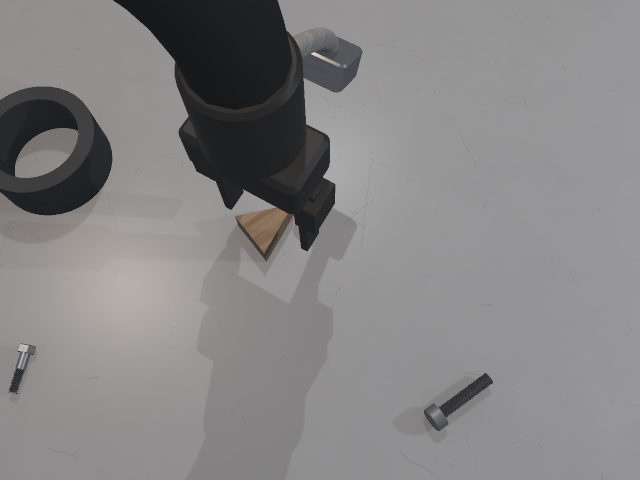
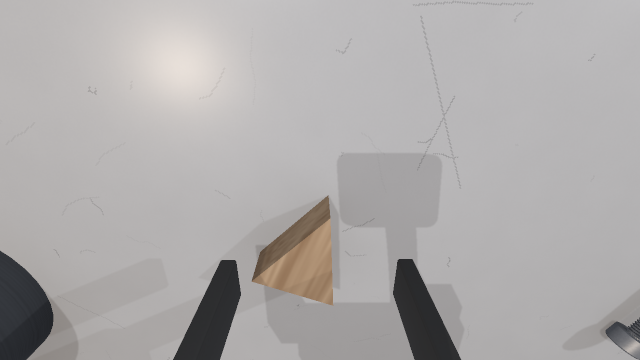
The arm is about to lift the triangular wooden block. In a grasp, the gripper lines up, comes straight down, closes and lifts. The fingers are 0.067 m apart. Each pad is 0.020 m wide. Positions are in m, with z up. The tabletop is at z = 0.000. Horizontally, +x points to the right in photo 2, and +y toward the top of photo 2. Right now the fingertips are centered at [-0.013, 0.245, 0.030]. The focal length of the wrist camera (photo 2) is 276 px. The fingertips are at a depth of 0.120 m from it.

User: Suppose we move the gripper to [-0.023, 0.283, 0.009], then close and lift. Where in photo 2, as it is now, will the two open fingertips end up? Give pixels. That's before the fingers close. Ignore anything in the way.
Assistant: [219, 175] and [369, 174]

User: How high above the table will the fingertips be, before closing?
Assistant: 0.009 m

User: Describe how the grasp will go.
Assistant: The fingers miss it, and close on air.

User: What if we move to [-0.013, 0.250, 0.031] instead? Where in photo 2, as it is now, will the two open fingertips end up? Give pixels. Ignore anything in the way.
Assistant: [237, 267] and [395, 266]
